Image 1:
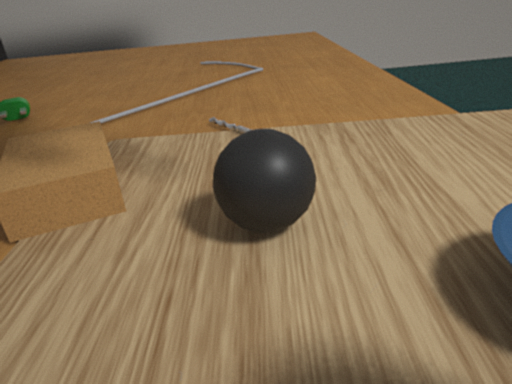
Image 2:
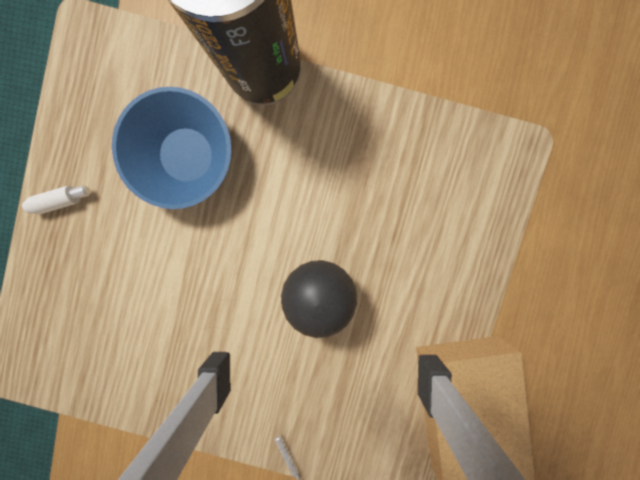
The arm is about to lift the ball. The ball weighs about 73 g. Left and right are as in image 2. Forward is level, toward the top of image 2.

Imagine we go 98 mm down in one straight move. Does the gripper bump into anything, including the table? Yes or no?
No
